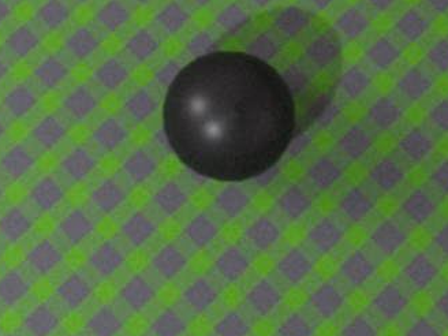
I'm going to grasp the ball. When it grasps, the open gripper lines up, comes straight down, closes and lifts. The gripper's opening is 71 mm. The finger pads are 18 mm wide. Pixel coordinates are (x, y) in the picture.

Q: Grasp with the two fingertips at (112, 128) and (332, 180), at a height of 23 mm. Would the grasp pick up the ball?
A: Yes
